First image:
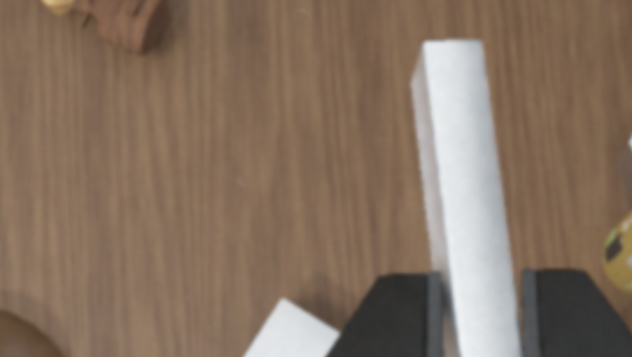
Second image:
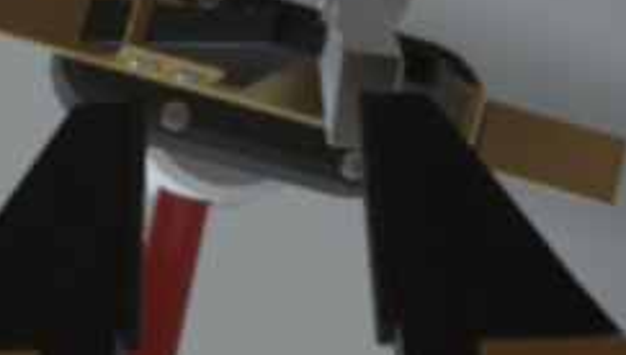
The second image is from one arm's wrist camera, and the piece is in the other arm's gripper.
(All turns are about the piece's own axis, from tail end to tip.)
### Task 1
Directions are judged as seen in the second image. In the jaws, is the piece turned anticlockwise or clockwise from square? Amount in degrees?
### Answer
anticlockwise, 11 deg
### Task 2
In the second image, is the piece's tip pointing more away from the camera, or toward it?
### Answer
toward
